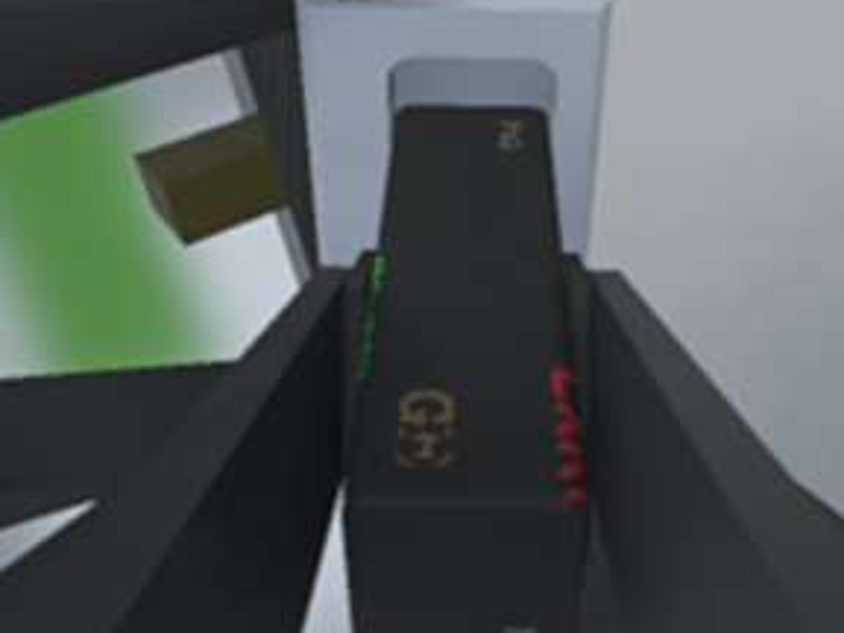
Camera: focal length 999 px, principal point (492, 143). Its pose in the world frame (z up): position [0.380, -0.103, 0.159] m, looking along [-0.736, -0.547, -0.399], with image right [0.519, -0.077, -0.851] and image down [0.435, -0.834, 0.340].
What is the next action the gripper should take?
It's lined up and straight, so push it straight in.

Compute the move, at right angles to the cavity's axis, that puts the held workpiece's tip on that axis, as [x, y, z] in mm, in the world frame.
[0.0, 0.0, 0.0]

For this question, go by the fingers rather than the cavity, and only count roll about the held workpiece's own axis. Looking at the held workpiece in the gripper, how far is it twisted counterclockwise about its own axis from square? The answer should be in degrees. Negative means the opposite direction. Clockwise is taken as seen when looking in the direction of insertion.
0

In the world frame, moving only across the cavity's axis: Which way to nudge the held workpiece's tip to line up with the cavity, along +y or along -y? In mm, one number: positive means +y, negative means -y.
0

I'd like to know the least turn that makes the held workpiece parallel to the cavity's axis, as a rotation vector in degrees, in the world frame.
[0, 0, 0]

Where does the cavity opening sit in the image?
(471, 146)

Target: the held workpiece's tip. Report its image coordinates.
(471, 182)

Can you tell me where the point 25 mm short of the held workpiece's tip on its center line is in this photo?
(469, 307)

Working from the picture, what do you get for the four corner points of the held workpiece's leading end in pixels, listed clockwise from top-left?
(398, 105), (545, 107), (536, 252), (403, 250)

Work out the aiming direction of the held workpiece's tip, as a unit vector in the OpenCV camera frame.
[-0.01, -0.55, 0.84]

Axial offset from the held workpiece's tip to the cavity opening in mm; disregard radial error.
9 mm

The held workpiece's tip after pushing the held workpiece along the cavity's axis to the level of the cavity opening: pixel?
(471, 146)
